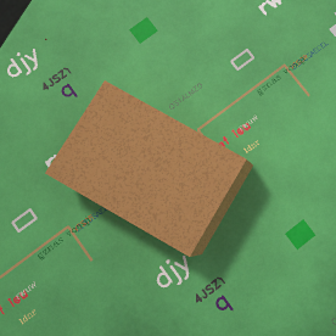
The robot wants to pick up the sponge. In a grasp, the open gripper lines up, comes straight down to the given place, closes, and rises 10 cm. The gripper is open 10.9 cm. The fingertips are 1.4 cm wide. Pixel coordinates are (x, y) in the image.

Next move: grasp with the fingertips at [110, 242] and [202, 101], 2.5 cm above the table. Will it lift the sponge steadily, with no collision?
Yes
